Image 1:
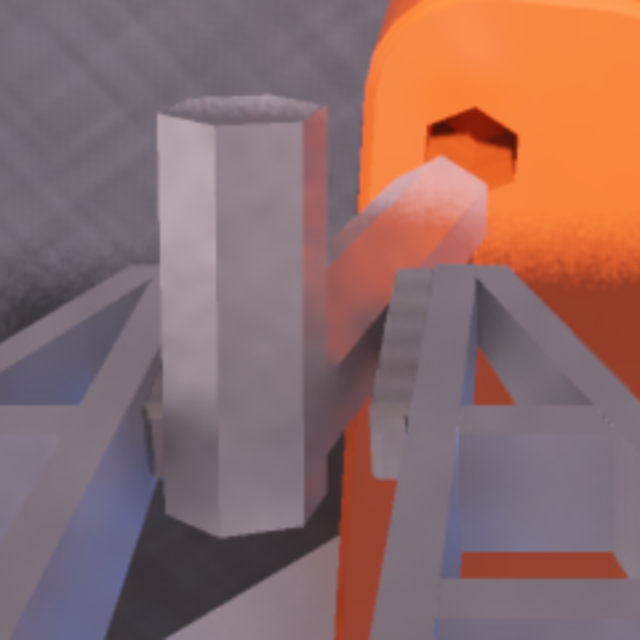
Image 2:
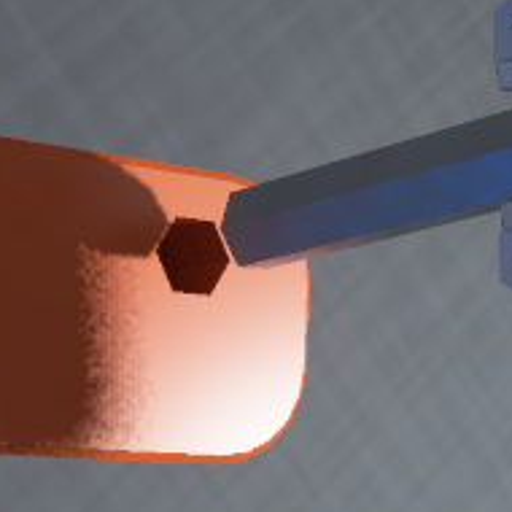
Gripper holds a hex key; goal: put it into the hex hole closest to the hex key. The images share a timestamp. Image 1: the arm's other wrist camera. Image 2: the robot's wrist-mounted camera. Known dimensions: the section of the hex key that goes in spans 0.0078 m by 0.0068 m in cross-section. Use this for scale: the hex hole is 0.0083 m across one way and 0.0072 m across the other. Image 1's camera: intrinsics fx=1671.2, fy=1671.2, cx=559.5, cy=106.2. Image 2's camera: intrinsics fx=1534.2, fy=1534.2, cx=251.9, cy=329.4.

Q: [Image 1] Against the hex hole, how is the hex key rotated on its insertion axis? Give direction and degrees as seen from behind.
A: Anticlockwise 6°

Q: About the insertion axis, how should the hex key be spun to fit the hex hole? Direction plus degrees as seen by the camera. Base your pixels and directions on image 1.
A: CW 6°

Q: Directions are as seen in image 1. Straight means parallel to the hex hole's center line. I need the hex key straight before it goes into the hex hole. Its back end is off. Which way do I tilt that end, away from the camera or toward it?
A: Away from the camera.

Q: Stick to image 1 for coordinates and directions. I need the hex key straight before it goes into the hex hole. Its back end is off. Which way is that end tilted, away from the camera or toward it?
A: Toward the camera.

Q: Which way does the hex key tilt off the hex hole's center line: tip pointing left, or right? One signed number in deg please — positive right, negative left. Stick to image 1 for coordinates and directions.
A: +9

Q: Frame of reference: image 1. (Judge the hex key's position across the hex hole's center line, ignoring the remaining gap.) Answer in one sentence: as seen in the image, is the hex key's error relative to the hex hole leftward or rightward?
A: Its error is leftward.

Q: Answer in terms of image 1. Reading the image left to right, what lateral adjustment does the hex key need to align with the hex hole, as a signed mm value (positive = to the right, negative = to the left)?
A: +1.4 mm
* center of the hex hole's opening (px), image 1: (470, 153)
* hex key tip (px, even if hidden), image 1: (442, 206)
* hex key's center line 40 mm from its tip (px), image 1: (272, 396)
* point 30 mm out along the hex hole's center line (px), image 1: (432, 385)
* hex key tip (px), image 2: (244, 232)
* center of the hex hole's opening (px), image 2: (193, 256)
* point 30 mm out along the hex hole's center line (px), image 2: (390, 222)
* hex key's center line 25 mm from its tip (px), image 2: (479, 168)
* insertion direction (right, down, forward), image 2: [-0.55, 0.05, 0.83]
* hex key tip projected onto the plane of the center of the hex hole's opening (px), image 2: (195, 241)
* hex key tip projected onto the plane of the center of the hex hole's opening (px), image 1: (452, 150)

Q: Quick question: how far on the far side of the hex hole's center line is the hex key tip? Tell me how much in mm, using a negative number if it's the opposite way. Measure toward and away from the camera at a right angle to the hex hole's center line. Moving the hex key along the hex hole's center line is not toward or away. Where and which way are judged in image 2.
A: +0.5

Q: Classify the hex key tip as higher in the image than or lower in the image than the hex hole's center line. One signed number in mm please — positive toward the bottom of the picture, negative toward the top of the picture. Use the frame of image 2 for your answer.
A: -1.4

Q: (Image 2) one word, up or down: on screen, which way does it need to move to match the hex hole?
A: down
